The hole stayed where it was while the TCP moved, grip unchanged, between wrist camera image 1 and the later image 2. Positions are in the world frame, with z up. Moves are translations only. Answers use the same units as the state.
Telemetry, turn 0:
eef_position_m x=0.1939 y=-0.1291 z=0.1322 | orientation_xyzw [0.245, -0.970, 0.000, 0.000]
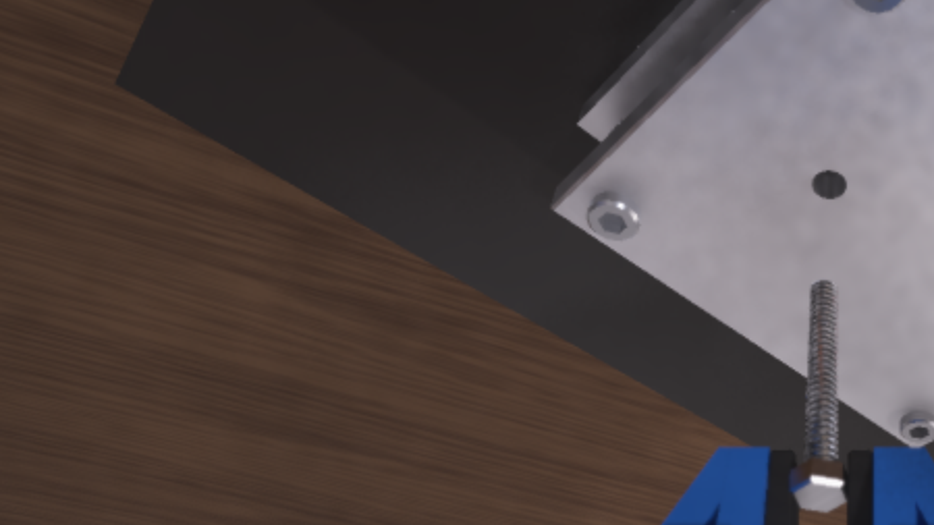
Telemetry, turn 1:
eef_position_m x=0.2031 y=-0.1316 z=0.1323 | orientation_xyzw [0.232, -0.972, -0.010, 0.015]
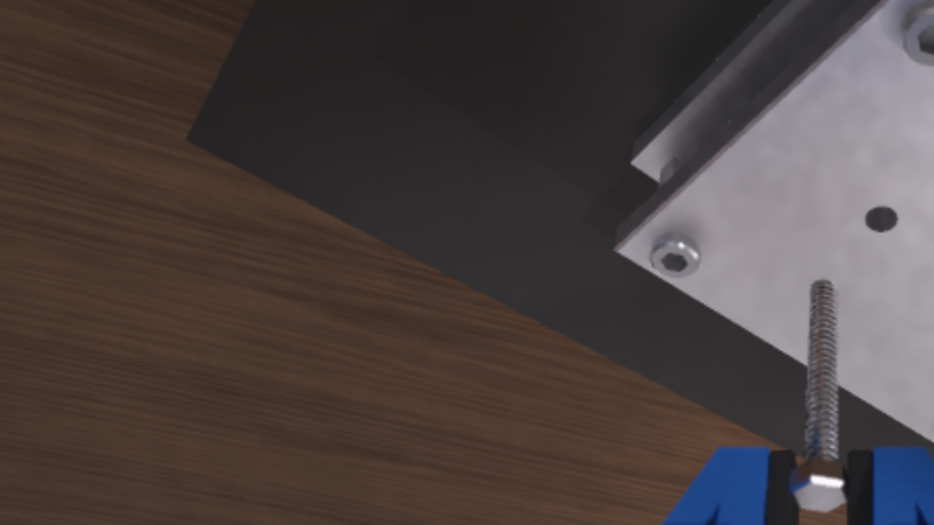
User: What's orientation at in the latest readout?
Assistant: [0.232, -0.972, -0.010, 0.015]
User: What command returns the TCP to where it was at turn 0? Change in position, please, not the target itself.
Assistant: x=-0.0092 y=0.0025 z=-0.0001
